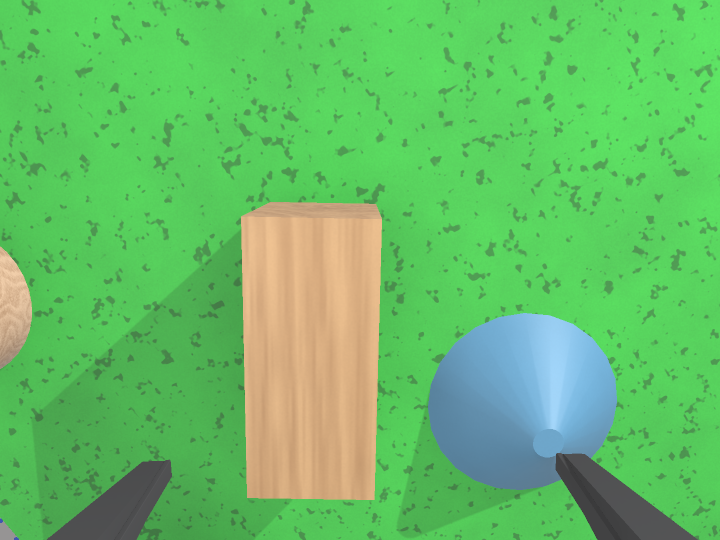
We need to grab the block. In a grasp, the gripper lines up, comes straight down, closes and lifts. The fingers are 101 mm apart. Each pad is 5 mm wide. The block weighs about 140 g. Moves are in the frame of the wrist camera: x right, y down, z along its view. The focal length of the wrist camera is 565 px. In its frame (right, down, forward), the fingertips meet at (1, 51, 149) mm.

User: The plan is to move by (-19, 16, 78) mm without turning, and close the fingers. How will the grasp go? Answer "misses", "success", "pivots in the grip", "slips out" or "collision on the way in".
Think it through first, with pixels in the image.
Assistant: Open fingertips: (188, 439) and (440, 434)
Their height above the table: 20 mm
Way in: clear.
The fingers overlap it by 40 mm from their tips.
Width at the pads: 41 mm
Once gripped, the pads press on it head-on.
Weight: about 140 g
Center of mass: (317, 336), 46 mm horizontally from the middle of where it's gripped
The pads can hold that.
Answer: success

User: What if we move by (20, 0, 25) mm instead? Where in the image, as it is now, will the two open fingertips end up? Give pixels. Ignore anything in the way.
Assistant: (263, 439) and (592, 433)
